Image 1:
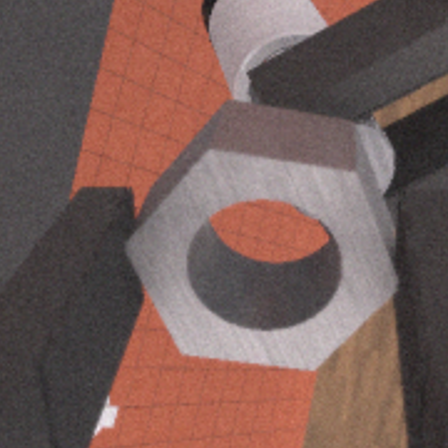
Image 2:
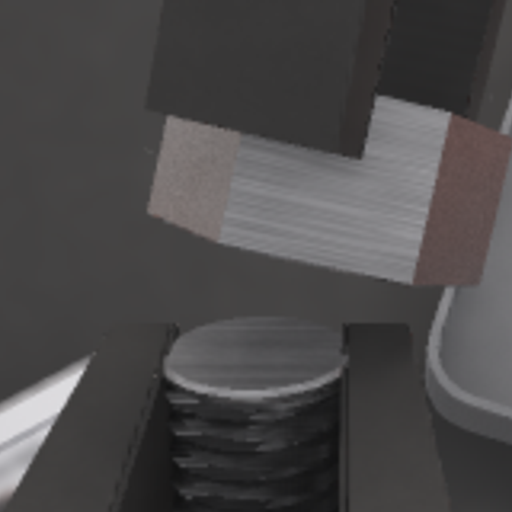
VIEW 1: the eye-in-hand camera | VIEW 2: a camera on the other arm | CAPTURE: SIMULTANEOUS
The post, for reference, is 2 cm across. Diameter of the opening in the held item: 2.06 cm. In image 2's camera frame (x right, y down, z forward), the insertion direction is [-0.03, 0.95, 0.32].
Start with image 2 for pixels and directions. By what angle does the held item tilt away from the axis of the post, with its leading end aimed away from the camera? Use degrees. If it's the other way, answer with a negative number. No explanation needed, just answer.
-13
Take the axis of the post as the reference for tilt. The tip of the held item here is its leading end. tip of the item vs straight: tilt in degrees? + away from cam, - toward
-13°
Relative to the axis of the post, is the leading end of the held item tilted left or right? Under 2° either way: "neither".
left
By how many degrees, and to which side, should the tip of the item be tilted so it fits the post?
13° to the right
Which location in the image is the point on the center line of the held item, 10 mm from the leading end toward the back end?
(336, 162)
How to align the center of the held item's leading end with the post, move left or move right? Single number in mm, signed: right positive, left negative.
-6.2
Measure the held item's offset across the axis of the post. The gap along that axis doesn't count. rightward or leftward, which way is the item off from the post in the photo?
rightward
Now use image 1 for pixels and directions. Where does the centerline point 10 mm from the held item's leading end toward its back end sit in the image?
(269, 239)
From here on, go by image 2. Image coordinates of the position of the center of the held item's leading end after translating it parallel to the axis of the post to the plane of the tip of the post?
(317, 308)
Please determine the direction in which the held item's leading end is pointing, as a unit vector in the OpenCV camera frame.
[-0.23, 0.97, 0.07]
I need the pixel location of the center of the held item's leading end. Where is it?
(316, 251)
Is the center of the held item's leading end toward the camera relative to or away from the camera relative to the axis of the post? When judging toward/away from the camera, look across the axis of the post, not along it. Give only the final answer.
away
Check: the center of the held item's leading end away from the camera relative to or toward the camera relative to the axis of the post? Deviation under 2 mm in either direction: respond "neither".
away
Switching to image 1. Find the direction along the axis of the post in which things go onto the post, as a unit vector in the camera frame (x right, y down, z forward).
[-0.34, -0.49, 0.80]
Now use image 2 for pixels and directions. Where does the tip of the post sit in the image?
(258, 350)
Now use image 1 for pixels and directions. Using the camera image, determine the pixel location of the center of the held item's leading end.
(274, 204)
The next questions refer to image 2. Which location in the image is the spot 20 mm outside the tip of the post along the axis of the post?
(253, 155)
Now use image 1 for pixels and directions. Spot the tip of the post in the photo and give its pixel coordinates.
(342, 175)
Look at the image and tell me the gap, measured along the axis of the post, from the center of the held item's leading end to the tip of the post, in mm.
6.7 mm
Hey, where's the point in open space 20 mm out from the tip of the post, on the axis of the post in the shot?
(381, 250)
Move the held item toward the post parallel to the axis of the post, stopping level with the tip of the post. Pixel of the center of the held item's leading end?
(265, 180)
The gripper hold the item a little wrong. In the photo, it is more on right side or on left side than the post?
Left side
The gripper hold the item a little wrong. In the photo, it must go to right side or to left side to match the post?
Right side
